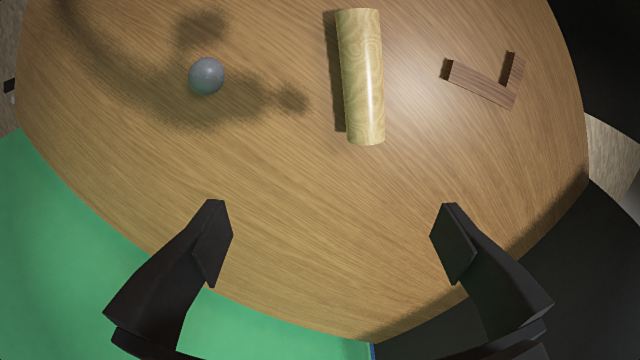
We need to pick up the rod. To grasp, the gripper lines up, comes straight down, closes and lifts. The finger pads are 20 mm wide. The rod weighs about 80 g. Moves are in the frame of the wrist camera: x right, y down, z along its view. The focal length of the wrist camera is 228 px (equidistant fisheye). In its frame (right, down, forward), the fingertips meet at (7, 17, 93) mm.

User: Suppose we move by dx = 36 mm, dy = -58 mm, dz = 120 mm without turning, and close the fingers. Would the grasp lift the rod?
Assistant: Yes

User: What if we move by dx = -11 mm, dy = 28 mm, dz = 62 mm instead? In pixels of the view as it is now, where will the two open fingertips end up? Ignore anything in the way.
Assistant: (250, 242) and (377, 244)

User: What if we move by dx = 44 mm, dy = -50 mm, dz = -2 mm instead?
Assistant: (332, 99) and (501, 120)

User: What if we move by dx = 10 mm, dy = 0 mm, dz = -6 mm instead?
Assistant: (246, 221) and (459, 221)

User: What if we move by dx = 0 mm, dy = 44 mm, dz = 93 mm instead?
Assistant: (274, 251) and (380, 251)
